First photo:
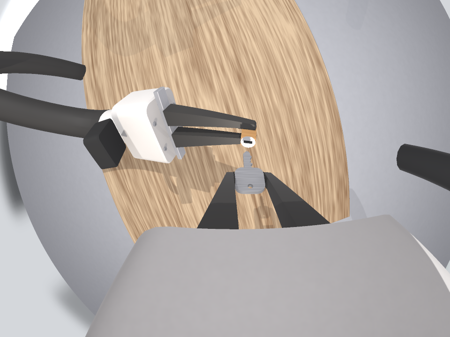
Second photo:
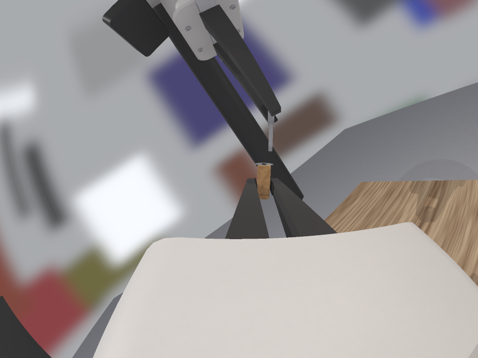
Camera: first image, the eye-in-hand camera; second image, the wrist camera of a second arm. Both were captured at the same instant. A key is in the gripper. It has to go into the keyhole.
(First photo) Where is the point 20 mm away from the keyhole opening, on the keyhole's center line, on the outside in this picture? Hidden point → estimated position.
(246, 158)
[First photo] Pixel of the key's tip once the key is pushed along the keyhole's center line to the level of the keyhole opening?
(247, 145)
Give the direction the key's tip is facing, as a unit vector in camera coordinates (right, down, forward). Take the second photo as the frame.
[-0.03, 1.00, 0.08]
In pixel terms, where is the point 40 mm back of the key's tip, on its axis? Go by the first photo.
(250, 191)
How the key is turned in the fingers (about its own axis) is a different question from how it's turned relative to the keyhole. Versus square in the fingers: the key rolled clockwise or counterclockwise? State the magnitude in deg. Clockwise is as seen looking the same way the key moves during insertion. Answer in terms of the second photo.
Can't tell exactly from this view: probably between 16 degrees clockwise and 14 degrees counterclockwise. A closer look or another angle would help.
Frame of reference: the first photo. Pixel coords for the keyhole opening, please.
(248, 142)
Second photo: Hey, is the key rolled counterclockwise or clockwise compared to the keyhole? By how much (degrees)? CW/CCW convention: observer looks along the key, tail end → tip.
Can't tell exactly from this view: somewhere between 22 degrees clockwise and 8 degrees counterclockwise. A closer look or another angle would help.
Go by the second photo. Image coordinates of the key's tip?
(270, 151)
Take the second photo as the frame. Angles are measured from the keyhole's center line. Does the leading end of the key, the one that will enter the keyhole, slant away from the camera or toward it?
toward
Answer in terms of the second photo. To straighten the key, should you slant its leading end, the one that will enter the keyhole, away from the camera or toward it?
away
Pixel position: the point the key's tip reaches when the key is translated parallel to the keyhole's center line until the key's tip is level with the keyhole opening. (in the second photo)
(269, 164)
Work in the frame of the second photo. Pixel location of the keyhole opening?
(264, 164)
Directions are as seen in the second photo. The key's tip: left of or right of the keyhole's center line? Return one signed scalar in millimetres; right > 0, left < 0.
4
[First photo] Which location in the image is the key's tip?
(246, 152)
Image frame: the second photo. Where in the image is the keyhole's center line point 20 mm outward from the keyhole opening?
(264, 135)
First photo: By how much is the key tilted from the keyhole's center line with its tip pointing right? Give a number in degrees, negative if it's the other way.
-8
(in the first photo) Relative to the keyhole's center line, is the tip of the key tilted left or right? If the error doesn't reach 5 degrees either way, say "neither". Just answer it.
left
